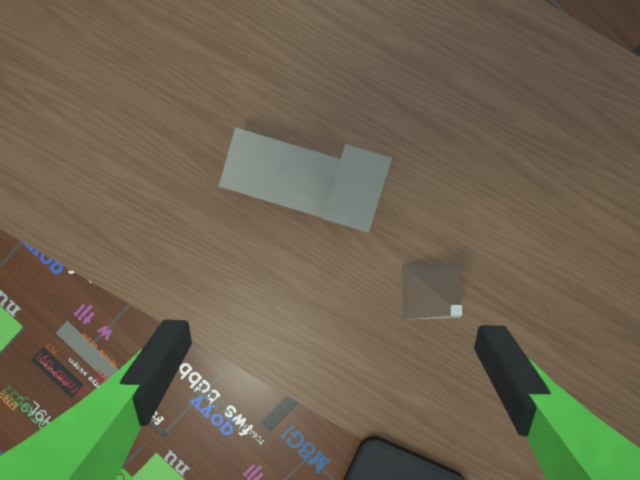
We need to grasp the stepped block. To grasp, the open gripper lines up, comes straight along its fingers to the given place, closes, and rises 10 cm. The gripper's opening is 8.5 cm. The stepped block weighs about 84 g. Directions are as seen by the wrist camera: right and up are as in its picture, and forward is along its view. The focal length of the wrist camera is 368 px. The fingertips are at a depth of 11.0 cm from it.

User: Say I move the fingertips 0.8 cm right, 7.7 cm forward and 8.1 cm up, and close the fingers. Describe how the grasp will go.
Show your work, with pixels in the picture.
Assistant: Open fingertips: [259, 136] and [427, 136]
Their height above the table: 4.6 cm
Way in: clear.
The fingers overlap it by 2.0 cm from their tips.
They meet a corner or a slope.
That's too steep for friction to hold.
Answer: It slips out as the fingers close.
